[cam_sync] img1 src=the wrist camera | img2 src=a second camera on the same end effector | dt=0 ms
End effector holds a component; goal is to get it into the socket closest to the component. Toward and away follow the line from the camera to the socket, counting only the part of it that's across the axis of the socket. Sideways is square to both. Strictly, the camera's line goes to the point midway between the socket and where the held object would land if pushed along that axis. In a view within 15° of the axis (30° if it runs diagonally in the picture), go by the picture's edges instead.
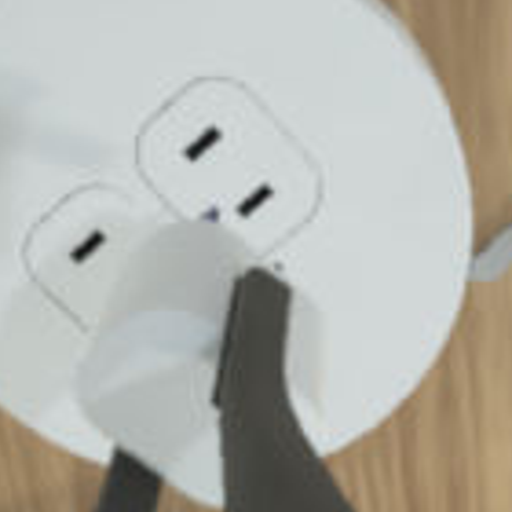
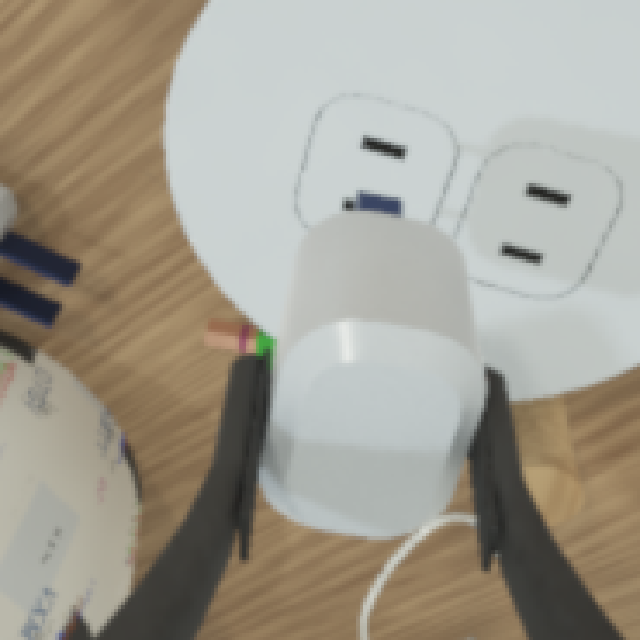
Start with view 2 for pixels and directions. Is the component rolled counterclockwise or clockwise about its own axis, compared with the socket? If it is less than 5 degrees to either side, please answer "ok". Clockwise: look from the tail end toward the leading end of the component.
ok
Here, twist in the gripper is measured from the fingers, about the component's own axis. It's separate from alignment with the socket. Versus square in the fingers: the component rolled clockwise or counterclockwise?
Clockwise
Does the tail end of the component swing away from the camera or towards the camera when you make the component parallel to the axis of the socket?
Away
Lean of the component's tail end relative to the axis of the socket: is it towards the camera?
Yes
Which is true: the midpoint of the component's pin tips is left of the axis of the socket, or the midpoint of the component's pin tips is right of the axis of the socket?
Right
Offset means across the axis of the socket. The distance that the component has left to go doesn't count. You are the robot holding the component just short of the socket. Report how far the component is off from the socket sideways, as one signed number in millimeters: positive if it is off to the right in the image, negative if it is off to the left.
+1.0 mm
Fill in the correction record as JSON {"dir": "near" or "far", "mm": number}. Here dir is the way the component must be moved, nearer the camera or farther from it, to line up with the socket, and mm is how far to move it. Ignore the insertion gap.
{"dir": "far", "mm": 5.9}
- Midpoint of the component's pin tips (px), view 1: (234, 247)
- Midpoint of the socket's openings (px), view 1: (228, 172)
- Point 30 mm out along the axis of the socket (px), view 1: (202, 230)
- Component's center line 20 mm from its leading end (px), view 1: (219, 318)
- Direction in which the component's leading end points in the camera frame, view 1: [0.00, -0.57, 0.82]
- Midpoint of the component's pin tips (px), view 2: (369, 236)
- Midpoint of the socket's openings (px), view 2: (373, 179)
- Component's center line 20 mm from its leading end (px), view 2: (369, 318)
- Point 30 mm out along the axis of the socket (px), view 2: (349, 295)
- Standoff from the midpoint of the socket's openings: 23.5 mm
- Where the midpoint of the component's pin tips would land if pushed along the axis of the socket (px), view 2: (386, 150)
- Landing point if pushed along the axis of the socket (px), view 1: (251, 200)
